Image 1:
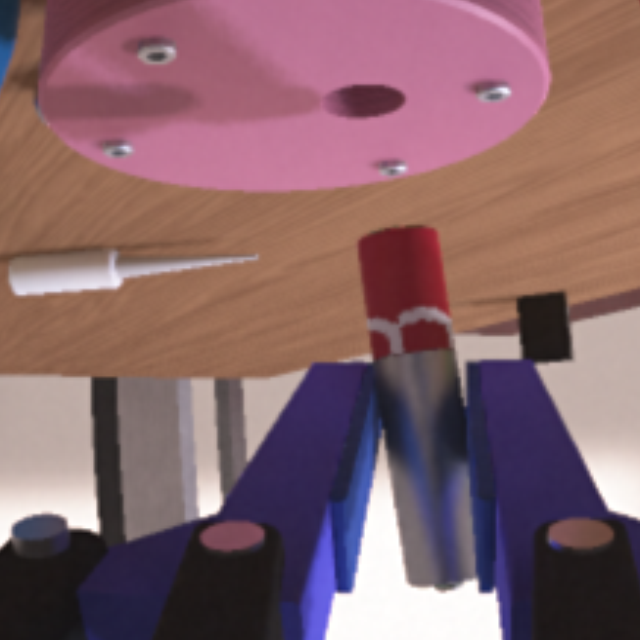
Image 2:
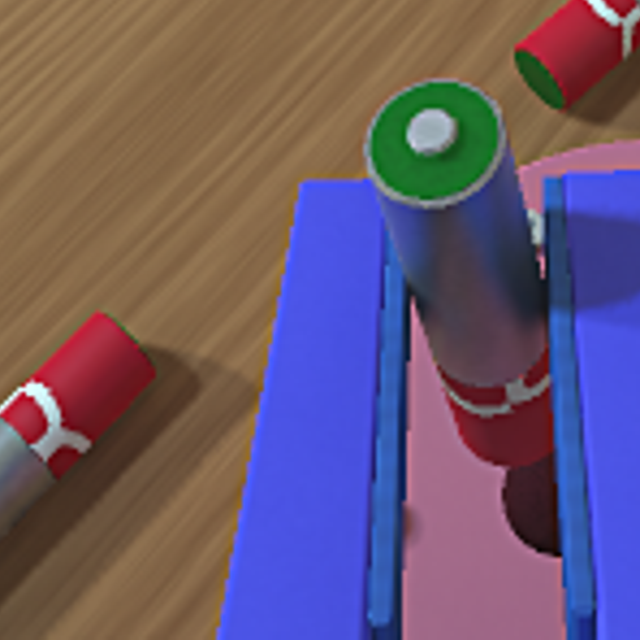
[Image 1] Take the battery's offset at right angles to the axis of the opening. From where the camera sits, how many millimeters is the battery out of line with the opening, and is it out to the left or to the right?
3.3 mm, to the right
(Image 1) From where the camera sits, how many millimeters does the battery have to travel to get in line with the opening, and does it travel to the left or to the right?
3.3 mm, to the left
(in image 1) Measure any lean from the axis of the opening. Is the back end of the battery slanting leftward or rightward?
It slants rightward.
